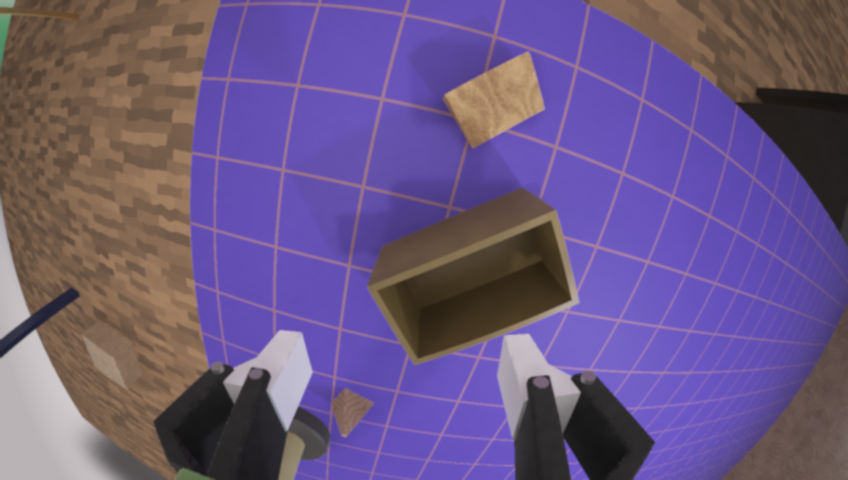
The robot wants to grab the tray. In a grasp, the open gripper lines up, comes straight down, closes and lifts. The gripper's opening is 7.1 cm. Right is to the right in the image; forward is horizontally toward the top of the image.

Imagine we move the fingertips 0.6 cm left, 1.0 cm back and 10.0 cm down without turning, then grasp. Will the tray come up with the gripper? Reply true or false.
true

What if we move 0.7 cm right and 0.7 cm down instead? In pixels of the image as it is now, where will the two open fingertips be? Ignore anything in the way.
(330, 343) and (514, 344)

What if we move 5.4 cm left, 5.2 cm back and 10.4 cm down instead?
(297, 313) and (388, 317)
